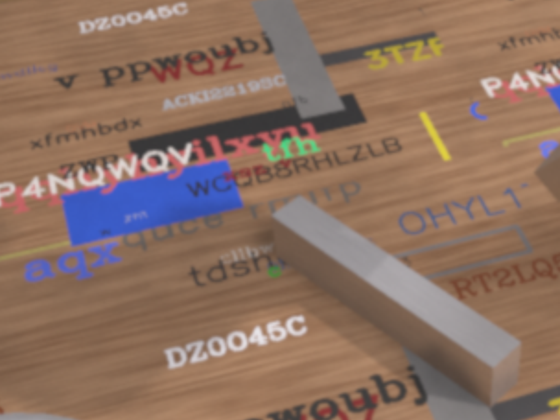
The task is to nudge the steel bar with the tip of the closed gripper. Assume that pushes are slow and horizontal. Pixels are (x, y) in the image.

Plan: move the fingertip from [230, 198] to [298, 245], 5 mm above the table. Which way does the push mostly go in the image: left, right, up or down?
right

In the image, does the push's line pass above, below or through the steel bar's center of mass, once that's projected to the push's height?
Through it

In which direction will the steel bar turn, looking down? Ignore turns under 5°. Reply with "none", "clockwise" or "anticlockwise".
none
